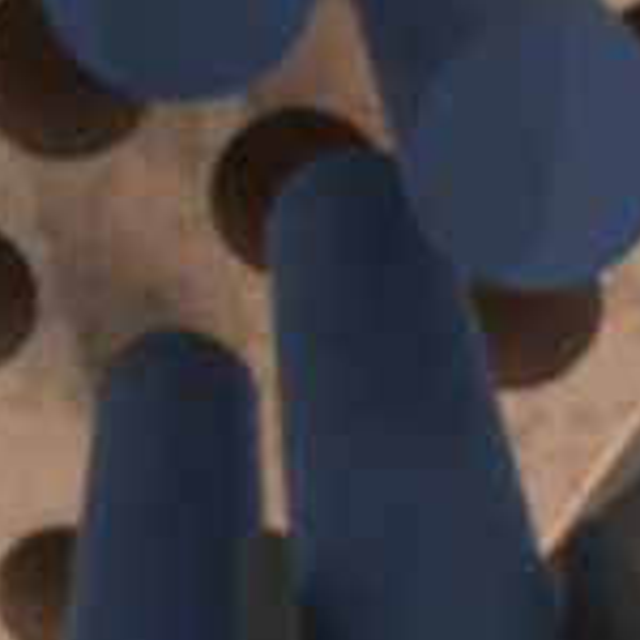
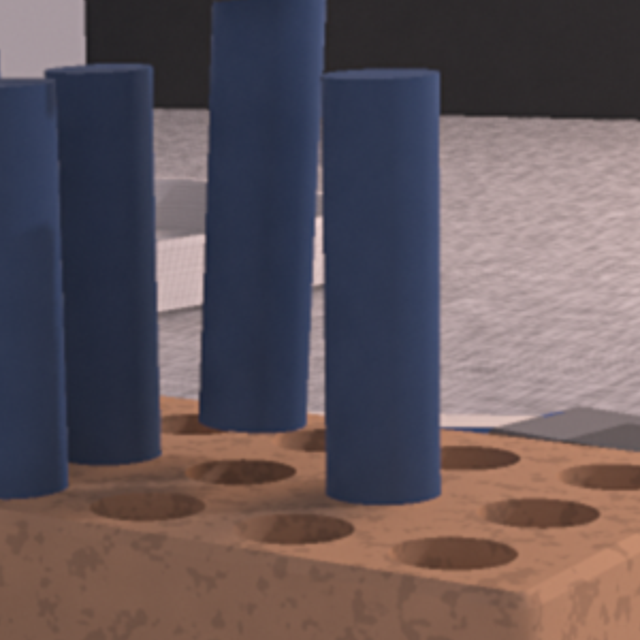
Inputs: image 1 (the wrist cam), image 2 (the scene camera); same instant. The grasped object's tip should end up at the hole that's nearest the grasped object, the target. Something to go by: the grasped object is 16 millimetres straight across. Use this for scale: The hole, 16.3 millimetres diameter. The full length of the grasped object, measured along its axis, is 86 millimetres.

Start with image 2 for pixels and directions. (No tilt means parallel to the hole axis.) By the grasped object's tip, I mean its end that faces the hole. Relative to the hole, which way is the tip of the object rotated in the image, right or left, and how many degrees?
Left, 3.2 degrees

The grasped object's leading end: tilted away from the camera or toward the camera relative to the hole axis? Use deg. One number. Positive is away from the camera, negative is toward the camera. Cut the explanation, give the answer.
+0.3

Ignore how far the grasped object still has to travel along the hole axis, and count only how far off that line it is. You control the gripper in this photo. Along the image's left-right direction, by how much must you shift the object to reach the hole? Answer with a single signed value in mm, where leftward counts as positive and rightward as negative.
+1.8 mm

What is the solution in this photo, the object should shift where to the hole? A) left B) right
A

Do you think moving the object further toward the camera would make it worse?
No

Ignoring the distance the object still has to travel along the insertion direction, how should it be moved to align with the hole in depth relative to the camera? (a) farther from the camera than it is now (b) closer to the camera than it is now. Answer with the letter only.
b
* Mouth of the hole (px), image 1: (298, 195)
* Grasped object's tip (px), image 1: (356, 234)
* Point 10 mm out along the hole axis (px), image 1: (303, 232)
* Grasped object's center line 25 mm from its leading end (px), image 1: (378, 359)
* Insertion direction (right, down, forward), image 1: [0.00, -0.52, 0.85]
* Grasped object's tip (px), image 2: (252, 421)
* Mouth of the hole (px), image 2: (240, 471)
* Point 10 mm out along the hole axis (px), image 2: (239, 405)
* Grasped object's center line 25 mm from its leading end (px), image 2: (258, 255)
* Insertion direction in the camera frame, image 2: [0.04, 0.98, 0.19]
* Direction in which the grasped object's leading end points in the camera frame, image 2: [-0.01, 0.98, 0.20]
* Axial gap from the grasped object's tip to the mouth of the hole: 6.5 mm
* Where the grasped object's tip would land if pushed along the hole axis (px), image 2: (252, 464)
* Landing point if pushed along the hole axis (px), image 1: (351, 211)

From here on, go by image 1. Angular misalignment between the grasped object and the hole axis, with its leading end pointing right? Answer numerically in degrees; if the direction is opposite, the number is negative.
+0.6
